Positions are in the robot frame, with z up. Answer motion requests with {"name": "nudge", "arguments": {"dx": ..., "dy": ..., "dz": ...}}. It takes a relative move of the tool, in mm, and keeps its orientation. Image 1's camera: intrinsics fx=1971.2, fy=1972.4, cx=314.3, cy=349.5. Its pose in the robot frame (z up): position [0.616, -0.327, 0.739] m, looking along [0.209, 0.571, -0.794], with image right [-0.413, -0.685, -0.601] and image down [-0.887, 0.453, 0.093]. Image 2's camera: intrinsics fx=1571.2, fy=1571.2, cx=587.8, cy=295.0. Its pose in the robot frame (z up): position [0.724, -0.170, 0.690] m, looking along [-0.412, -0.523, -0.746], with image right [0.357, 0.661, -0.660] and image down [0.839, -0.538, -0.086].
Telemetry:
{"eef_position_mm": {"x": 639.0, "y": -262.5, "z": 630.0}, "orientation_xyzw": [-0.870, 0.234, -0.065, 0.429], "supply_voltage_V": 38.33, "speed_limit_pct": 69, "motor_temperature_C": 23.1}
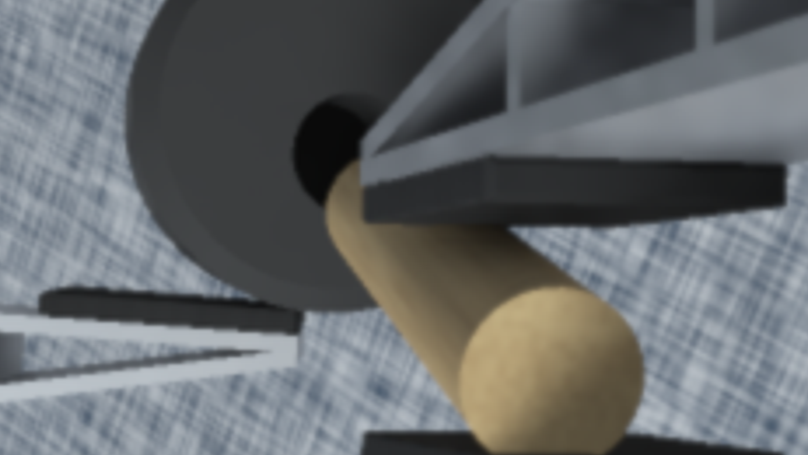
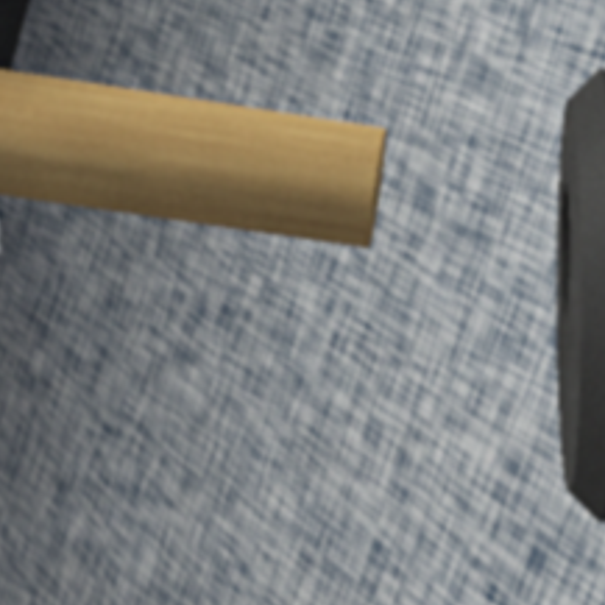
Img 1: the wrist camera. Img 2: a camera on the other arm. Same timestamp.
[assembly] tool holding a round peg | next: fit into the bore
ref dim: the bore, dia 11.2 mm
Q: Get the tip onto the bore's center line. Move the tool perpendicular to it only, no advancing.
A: {"name": "nudge", "arguments": {"dx": 4.6, "dy": -2.3, "dz": 0.1}}
